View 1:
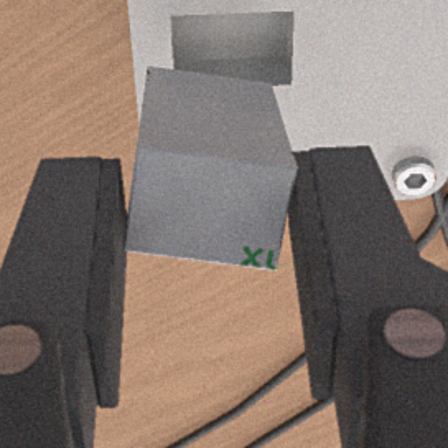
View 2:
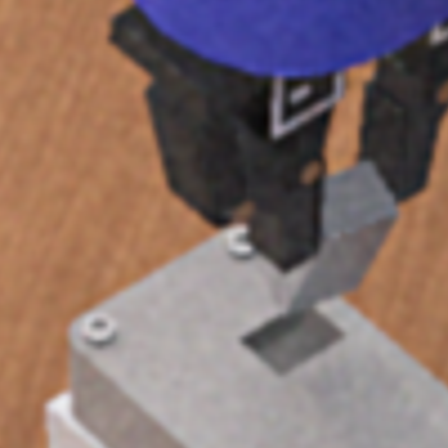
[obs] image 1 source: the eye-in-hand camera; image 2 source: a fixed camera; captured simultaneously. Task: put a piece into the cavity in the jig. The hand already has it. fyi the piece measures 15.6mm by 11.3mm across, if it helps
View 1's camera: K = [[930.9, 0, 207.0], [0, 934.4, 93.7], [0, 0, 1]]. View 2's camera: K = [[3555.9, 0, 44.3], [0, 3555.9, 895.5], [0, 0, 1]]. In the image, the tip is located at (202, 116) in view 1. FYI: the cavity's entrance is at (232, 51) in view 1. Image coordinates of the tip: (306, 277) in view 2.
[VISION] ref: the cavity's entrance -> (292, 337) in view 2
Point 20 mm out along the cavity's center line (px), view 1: (240, 148)
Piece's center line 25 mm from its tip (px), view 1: (207, 197)
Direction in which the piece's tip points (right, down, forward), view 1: [-0.03, -0.30, 0.95]
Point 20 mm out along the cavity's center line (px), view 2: (298, 259)
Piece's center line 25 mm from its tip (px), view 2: (343, 208)
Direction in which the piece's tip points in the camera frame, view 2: [-0.19, 0.32, 0.93]
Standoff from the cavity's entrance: 11.0 mm
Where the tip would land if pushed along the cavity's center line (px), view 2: (303, 319)
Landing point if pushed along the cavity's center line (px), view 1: (200, 65)
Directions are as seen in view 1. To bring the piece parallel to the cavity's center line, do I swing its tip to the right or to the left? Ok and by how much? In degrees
Right, 1.0 degrees
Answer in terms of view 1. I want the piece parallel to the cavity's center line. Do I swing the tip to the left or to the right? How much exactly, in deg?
Right, 1.0 degrees
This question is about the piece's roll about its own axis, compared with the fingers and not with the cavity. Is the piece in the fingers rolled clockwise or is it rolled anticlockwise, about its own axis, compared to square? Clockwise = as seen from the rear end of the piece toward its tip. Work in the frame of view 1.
Clockwise
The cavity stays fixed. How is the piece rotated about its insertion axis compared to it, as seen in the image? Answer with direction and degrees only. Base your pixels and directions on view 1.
clockwise 11.0 degrees
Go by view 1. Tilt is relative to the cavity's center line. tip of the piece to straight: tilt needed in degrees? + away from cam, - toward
-19.5°
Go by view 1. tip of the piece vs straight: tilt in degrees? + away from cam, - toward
+19.5°
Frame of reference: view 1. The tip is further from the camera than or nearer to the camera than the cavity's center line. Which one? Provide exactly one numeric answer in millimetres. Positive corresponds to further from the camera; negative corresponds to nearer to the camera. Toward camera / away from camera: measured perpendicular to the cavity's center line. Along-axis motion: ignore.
2.0
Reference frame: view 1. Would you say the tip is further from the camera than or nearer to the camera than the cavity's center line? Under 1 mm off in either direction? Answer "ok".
Further
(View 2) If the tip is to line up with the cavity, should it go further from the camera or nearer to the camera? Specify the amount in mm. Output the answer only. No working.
Nearer, 4.6 mm
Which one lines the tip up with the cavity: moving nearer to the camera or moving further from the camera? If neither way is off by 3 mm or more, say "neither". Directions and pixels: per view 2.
Nearer
